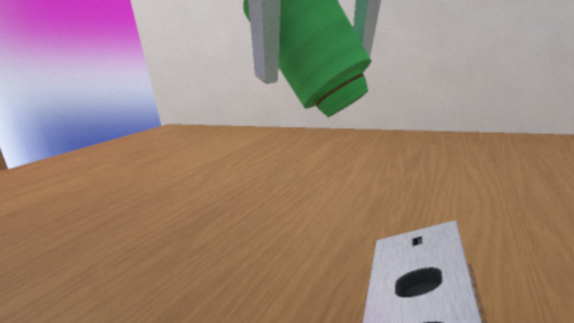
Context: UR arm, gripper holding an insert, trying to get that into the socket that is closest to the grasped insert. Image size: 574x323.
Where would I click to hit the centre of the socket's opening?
(418,281)
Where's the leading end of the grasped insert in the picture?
(347,104)
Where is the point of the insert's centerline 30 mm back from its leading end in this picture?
(292,12)
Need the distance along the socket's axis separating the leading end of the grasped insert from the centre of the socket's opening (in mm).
67.7 mm
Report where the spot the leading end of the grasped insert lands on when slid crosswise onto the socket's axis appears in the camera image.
(362,100)
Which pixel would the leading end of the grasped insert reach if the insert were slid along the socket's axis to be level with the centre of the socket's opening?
(406,285)
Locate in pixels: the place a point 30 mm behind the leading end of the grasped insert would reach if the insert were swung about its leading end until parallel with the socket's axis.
(314,1)
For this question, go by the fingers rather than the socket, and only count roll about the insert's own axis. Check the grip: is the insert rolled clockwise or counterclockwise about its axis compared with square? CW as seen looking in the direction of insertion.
Clockwise
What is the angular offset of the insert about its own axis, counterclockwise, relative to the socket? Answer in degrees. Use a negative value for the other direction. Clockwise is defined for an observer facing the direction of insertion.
19
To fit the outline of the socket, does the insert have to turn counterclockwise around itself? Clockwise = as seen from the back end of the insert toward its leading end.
No
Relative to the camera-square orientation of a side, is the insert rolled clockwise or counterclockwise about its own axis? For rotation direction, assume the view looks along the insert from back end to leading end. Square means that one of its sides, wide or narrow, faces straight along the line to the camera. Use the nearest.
Counterclockwise
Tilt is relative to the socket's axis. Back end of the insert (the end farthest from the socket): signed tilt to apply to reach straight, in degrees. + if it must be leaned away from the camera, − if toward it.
-7°
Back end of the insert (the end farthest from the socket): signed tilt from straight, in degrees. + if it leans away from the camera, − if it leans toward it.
7°
